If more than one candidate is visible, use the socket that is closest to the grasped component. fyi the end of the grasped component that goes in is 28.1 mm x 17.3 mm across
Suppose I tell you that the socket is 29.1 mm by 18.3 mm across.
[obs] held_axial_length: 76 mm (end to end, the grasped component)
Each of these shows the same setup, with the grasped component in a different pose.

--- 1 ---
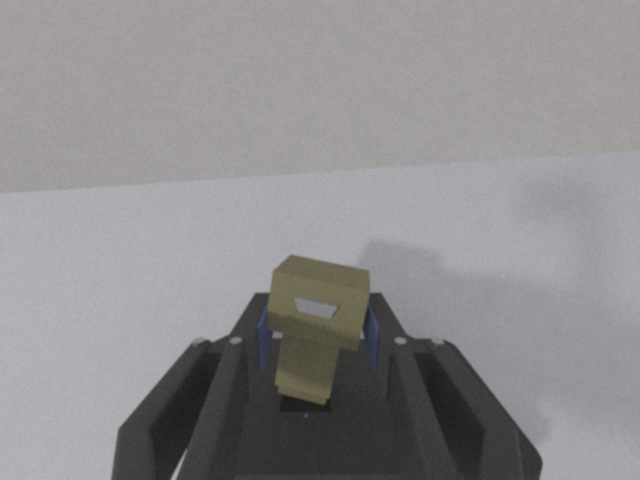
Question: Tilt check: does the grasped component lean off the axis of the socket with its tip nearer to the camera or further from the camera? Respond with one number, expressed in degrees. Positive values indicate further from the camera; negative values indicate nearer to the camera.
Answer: -0.6
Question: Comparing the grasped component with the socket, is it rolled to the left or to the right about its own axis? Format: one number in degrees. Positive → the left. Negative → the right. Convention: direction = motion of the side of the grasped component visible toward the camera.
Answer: 9.3
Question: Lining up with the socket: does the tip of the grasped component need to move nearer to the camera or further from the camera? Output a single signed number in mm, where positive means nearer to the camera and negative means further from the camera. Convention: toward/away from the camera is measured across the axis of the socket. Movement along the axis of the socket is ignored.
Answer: 3.7
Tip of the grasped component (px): [304, 389]
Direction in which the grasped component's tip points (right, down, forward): [-0.17, 0.96, 0.21]

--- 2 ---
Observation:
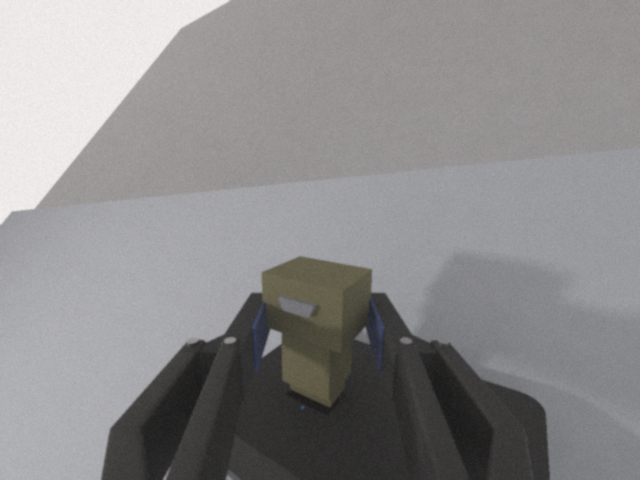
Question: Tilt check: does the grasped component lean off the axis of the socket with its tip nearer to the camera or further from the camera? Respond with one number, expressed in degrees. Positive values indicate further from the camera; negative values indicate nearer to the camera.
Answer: 0.5
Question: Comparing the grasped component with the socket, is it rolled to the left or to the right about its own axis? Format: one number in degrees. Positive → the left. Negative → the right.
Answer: -3.1
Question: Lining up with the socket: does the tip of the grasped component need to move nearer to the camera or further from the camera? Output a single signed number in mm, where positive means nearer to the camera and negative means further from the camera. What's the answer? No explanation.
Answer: 1.8
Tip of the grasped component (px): [317, 389]
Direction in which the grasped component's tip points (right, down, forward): [0.00, 0.97, 0.23]

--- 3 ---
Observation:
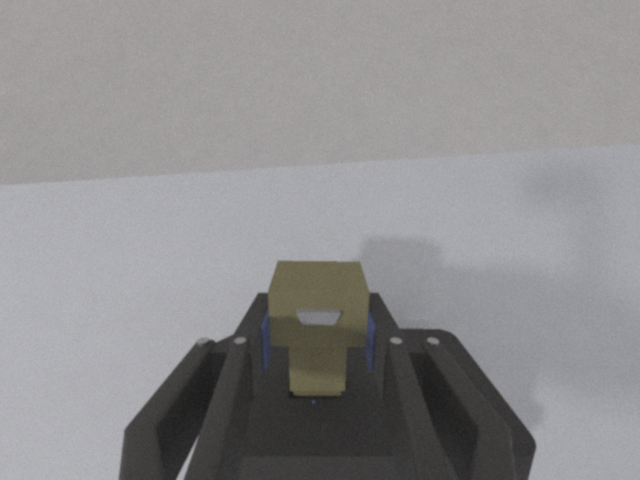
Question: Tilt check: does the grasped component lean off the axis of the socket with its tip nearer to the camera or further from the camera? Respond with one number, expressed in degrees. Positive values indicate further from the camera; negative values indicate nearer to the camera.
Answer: 4.0
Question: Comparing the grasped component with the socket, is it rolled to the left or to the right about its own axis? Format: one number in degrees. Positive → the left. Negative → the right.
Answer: 0.1
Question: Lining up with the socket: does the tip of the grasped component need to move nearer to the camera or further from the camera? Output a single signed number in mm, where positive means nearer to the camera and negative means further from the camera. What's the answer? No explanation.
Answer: 0.1
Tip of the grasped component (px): [317, 384]
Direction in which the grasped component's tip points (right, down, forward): [-0.01, 0.94, 0.33]

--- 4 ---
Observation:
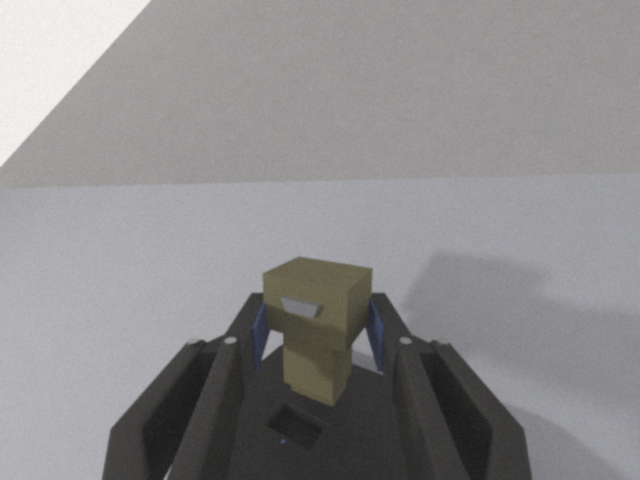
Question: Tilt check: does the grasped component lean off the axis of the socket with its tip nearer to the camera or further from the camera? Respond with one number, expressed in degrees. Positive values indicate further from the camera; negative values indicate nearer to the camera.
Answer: -1.9
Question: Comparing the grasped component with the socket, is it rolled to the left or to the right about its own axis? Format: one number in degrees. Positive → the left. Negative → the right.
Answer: -2.3
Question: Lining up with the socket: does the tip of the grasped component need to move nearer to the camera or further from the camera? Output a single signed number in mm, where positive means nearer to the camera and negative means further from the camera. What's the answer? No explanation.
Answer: 13.4
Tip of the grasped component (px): [318, 389]
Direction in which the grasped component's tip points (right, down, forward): [0.00, 0.97, 0.23]

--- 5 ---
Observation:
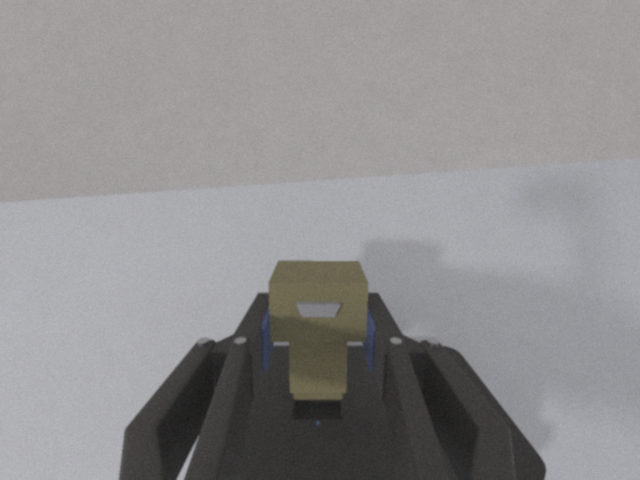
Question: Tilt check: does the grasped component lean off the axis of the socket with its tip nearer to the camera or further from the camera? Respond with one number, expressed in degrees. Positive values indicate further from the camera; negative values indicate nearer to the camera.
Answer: 0.0
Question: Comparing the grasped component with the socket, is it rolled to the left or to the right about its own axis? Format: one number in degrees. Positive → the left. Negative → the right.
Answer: 0.0
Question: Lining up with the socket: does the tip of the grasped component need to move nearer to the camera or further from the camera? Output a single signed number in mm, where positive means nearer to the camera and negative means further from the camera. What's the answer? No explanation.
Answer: 0.0
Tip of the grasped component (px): [318, 389]
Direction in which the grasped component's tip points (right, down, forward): [0.00, 0.97, 0.23]

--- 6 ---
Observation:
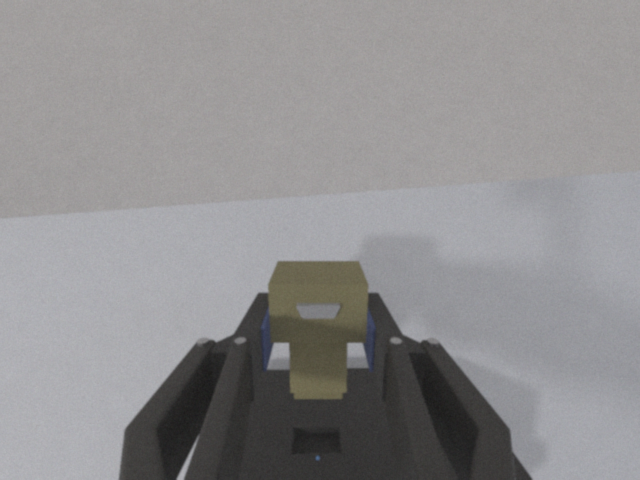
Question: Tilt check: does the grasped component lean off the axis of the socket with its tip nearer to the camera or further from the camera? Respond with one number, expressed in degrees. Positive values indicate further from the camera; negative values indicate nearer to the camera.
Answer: 1.0
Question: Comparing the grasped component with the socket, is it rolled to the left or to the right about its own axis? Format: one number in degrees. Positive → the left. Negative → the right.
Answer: 1.9
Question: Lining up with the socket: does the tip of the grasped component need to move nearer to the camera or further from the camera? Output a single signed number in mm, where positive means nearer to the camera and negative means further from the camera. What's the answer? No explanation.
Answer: 7.6
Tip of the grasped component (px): [318, 388]
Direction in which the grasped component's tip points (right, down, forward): [0.00, 0.97, 0.25]

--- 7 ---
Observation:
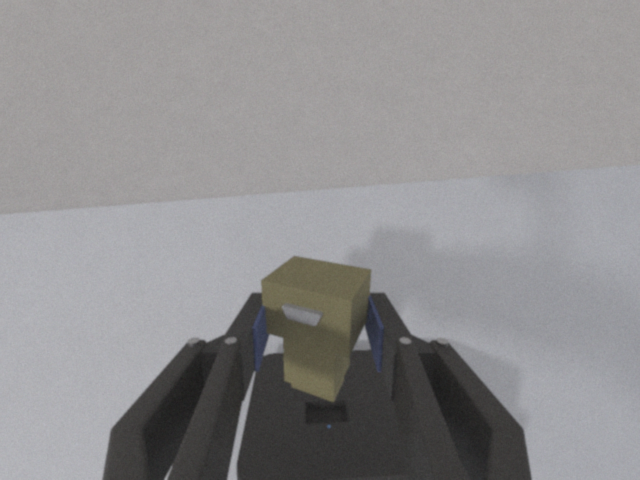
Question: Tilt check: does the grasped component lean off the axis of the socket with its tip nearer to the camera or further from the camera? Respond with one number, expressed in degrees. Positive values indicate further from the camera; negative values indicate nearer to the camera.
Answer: 4.4
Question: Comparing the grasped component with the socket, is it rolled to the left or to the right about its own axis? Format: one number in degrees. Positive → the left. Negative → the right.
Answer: 27.2
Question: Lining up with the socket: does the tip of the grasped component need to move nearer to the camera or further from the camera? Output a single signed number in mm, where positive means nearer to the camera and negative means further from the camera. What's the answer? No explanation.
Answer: -10.6
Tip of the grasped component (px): [317, 384]
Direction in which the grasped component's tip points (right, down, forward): [-0.01, 0.94, 0.33]

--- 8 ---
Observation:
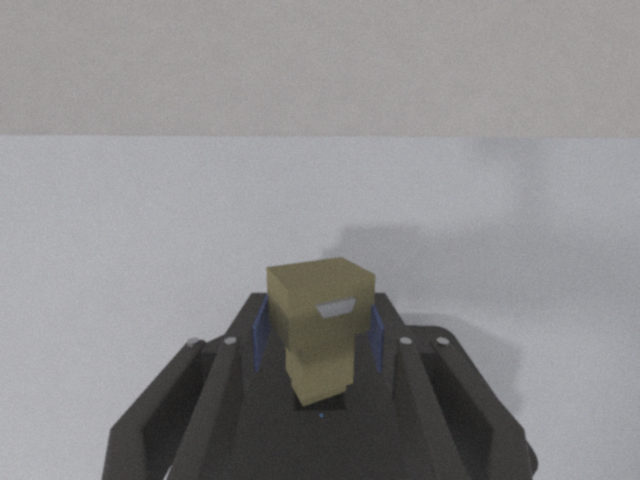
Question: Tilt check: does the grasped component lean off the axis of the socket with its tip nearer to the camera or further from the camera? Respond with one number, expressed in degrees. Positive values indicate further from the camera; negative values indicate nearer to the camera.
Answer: -10.3
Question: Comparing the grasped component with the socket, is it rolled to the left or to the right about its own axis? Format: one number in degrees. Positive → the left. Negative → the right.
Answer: -20.8
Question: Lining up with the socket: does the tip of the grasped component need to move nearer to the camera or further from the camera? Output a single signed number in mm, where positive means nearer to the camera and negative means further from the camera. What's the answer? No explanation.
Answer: 2.2
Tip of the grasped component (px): [318, 389]
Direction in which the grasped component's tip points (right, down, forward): [0.00, 0.97, 0.23]
